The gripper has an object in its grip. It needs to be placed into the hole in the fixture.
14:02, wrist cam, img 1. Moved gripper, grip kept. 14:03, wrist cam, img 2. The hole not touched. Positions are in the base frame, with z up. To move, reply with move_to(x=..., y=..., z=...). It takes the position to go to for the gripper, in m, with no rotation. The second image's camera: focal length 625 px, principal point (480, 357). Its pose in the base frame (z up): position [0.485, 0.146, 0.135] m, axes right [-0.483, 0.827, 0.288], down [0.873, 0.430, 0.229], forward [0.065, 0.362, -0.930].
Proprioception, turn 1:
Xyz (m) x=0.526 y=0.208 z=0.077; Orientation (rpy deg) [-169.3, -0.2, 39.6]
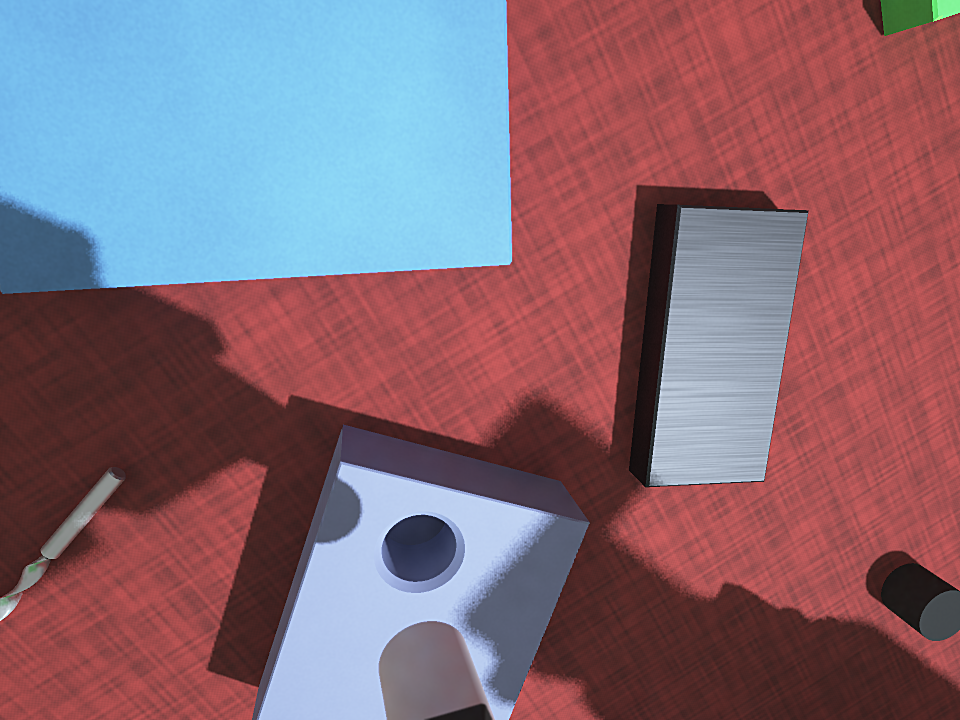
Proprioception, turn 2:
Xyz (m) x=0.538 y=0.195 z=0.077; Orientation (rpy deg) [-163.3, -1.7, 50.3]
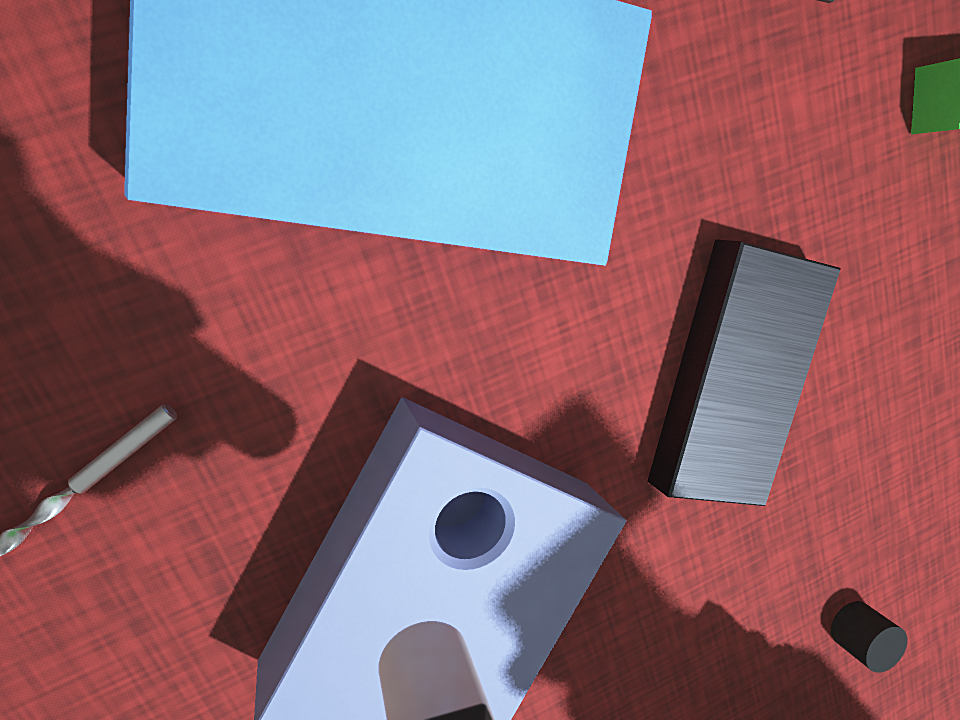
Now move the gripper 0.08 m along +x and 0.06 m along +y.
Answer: move_to(x=0.618, y=0.255, z=0.077)
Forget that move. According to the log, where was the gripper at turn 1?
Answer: x=0.526 y=0.208 z=0.077
